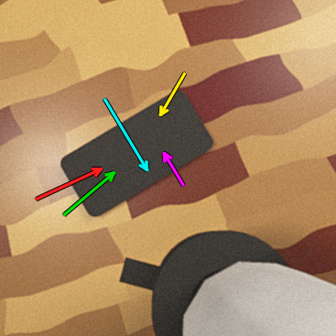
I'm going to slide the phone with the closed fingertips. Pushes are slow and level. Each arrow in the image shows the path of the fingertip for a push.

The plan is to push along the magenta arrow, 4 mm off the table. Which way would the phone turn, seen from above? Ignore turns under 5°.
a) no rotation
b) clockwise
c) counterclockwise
c
